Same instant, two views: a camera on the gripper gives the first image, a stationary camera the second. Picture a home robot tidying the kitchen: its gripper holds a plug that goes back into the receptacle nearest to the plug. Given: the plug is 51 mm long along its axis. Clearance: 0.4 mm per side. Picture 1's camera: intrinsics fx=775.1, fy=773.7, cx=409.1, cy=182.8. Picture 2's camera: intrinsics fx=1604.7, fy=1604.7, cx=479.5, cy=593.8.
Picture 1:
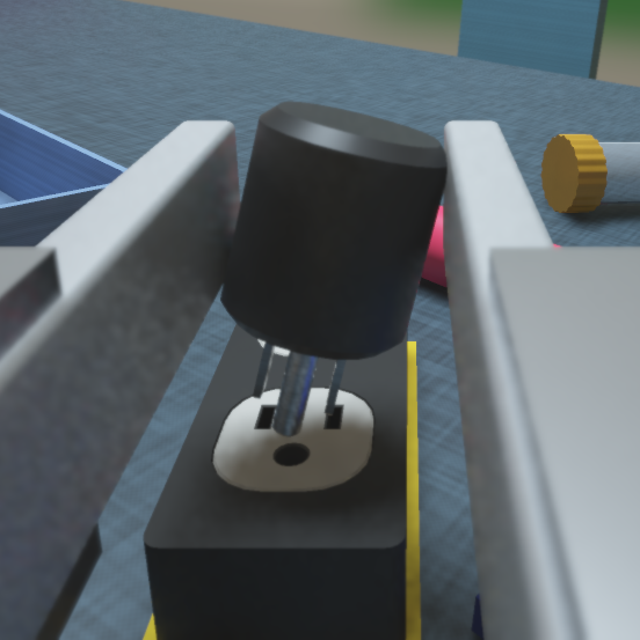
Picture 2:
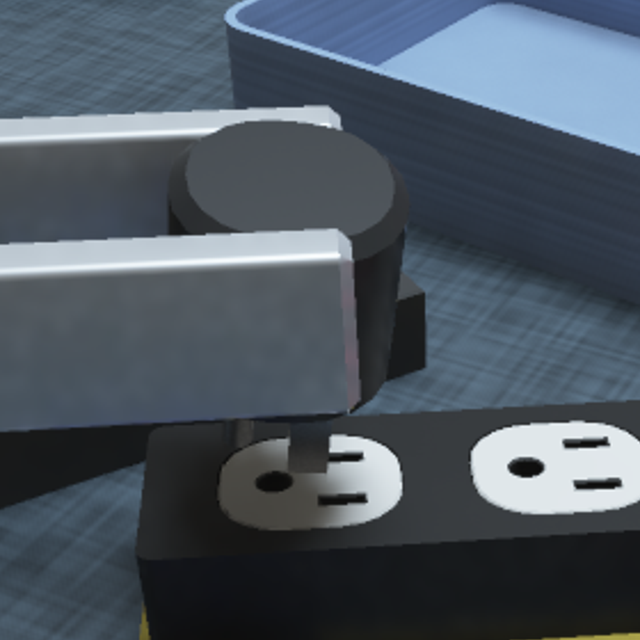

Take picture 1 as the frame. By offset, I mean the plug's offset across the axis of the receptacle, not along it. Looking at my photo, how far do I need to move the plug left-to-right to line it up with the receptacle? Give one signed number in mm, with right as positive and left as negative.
+0.8 mm
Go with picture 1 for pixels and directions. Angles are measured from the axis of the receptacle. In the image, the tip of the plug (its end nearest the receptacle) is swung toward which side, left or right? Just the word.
left
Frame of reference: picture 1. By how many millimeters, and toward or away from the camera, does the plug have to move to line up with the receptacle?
5.2 mm away from the camera.
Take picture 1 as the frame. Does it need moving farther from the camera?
Yes.
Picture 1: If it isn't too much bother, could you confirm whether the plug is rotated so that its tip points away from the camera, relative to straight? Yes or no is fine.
No
